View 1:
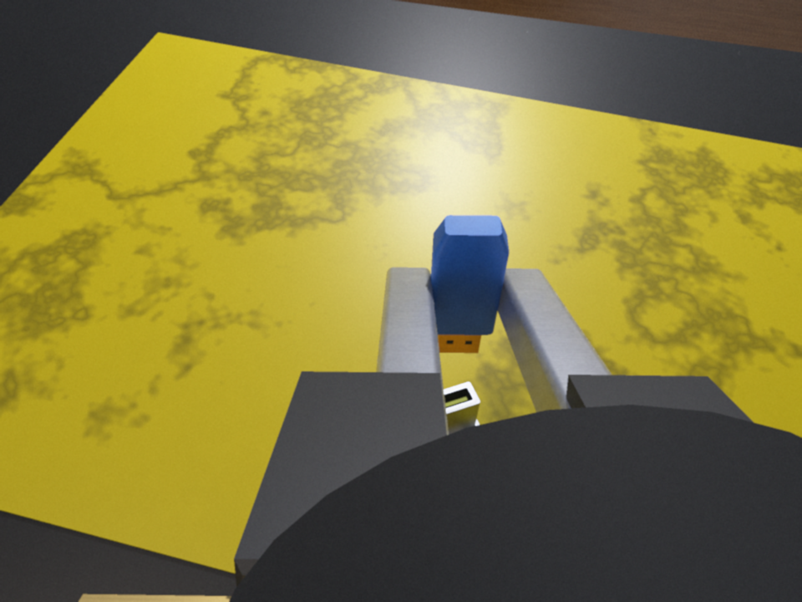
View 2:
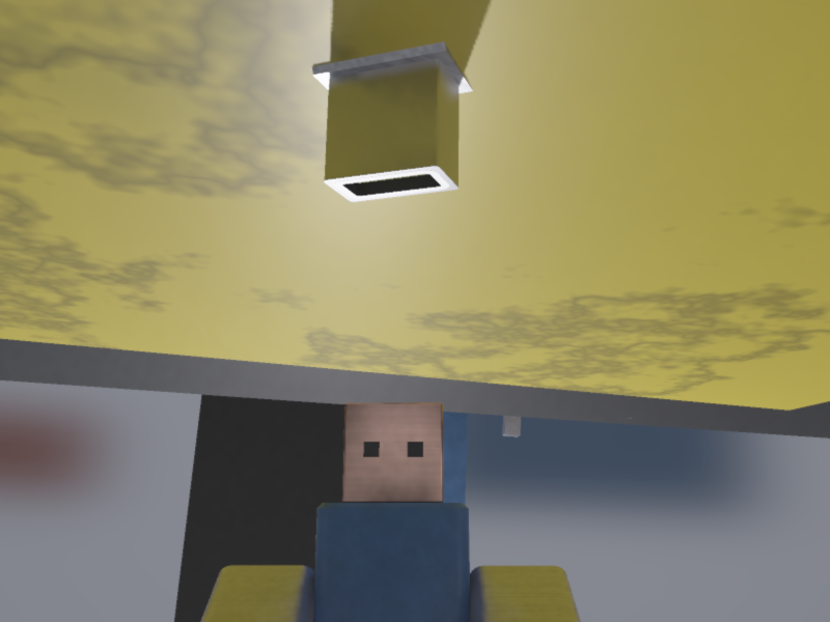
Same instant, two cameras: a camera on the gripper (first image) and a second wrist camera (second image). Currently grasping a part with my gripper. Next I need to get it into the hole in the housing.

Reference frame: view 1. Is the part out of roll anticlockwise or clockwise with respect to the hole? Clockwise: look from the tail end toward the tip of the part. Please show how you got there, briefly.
Across its tip, its midline runs from (437, 346) to (478, 347)
Matched to the hole, that would run from (438, 353) to (476, 340)
So it's rolled about 21° clockwise
Final answer: Clockwise
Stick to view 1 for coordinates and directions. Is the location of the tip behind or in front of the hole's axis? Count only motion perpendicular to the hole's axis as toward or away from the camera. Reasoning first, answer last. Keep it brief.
View 1: tip at (457, 346), hole at (452, 399)
View 2: tip at (394, 405), hole at (391, 185)
Let g be the gap along the axis, d the offset away from view 1's camera, and s the offset to the right in view 1
s ≈ -0.9 mm
In view 1 it looks 15.1 mm out along the axis: 0.55 g + 0.84 d = 15.1
In view 2 it looks 27.1 mm out along the axis: 0.94 g + 0.35 d - 0.04 s = 27.1
Solving: g = 29.2 mm, d = -1.2 mm
Final answer: In front
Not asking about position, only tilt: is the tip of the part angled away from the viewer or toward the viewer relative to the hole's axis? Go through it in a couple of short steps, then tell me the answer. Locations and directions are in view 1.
If it were straight, the part would be seen about 38° from end-on
It's seen about 34° from end-on
Its tail end leans 38 - 34 = 4° toward the viewer, so its tip points away from the viewer
Final answer: Away
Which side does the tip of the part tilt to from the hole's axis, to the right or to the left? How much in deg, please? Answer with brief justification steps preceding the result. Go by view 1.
Tip at (457, 346)
50 mm back along its center line: (472, 226)
If it were straight, that would be at (476, 217)
The difference has a component of 2.0 px to the left
At about 4.32 px/mm, that's 2.0 / 4.32 = 0.5 mm
Its tail end leans asin(0.5 / 50) = 1° that way, so its tip points to the right
Final answer: Right, 1 degree
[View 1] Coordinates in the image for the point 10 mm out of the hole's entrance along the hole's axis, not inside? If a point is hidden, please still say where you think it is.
(455, 381)
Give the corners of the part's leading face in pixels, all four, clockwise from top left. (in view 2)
(344, 402), (442, 402), (441, 407), (347, 407)
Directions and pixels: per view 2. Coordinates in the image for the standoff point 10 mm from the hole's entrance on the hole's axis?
(389, 257)
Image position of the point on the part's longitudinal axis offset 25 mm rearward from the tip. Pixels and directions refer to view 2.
(392, 618)
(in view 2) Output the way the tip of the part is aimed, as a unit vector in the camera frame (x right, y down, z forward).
[0.00, -0.96, 0.27]
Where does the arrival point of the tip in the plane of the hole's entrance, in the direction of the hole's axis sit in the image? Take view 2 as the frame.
(399, 182)
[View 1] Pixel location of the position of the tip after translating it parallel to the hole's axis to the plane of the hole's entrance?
(449, 401)
